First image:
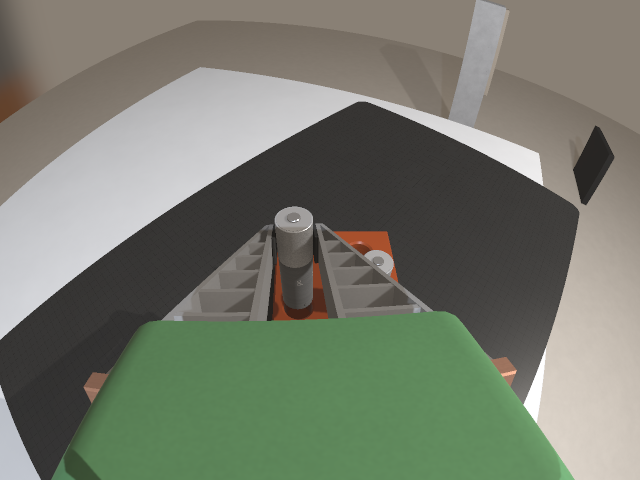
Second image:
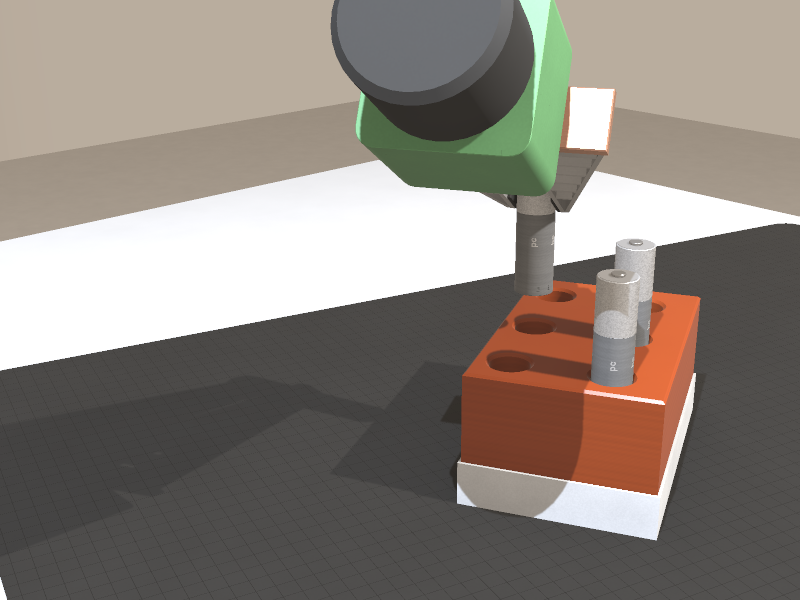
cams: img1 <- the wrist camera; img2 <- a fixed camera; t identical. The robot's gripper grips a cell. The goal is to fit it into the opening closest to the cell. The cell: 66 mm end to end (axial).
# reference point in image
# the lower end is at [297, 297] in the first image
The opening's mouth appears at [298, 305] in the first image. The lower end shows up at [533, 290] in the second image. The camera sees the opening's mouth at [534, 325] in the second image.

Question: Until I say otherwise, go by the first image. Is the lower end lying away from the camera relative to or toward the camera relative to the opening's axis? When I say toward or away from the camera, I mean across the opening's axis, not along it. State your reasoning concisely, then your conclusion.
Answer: The first image: lower end at [297, 297], opening at [298, 305]
The second image: lower end at [533, 290], opening at [534, 325]
Let g be the gap along the axis, d the offset away from the first image's camera, and s the offset to the right in the first image
s ≈ 0.0 mm
In the first image it looks 5.4 mm out along the axis: 0.51 g + 0.86 d = 5.4
In the second image it looks 17.0 mm out along the axis: 0.93 g + 0.37 d - 0.07 s = 17.0
Solving: g = 20.7 mm, d = -6.0 mm
Final answer: toward

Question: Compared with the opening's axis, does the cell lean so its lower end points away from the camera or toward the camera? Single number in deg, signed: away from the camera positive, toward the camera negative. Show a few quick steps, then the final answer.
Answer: If it were straight, the cell would be seen about 32° from end-on
It's seen about 34° from end-on
Its tail end leans 34 - 32 = 2° away from the camera, so its lower end points toward the camera
Final answer: -2

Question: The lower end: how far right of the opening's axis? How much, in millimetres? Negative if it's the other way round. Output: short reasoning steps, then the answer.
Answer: Lower end at [297, 297], opening at [298, 305]
Gap along the axis ≈ 20.7 mm
Pushed straight in, it lands at [298, 313]
Its miss has a component of 0.1 px right
Scale that way ≈ 1.5 px/mm
Offset = 0.1 / 1.5 = 0.1 mm
Final answer: 0.1

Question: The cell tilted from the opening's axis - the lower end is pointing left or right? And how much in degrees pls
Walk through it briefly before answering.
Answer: Lower end at [297, 297]
50 mm back along its center line: [294, 240]
If it were straight, that would be at [296, 243]
The difference has a component of 1.2 px left
At about 2.0 px/mm, that's 1.2 / 2.0 = 0.6 mm
Its tail end leans asin(0.6 / 50) = 1° that way, so its lower end points right
Final answer: 1° right
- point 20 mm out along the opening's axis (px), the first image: [297, 289]
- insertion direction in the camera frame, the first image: [-0.03, 0.66, 0.75]
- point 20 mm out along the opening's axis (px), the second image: [536, 287]
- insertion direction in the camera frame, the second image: [0.01, 0.93, 0.35]
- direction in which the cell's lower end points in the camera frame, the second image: [0.01, 0.95, 0.32]
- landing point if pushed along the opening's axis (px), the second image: [532, 330]

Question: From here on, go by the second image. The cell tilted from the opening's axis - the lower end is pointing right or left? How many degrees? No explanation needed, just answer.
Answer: 0°

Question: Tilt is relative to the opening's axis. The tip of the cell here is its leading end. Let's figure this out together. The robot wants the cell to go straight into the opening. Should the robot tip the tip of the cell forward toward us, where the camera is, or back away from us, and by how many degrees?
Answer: Back away from us, 2 degrees.
